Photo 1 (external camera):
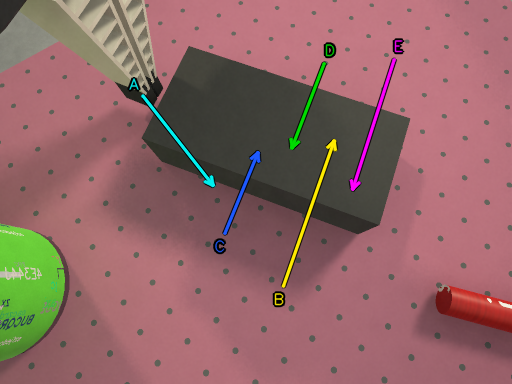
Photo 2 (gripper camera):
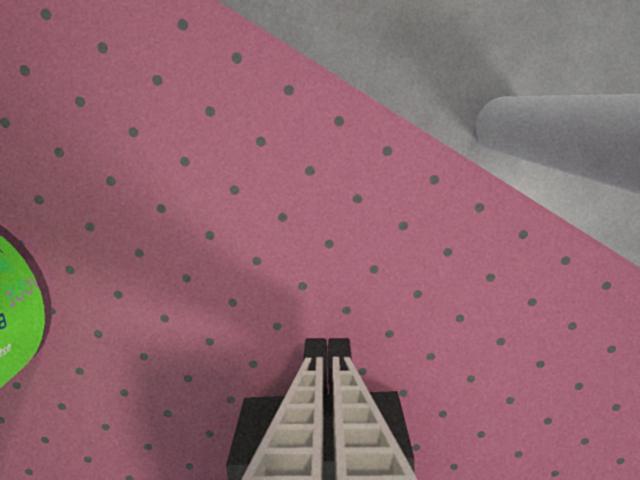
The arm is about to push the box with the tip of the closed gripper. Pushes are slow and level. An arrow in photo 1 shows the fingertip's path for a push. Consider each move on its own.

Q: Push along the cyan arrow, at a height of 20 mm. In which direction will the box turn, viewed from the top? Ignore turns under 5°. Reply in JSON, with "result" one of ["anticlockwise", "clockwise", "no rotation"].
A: {"result": "anticlockwise"}

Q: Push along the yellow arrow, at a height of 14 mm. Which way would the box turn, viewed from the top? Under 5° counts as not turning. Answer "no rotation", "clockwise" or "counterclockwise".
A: counterclockwise
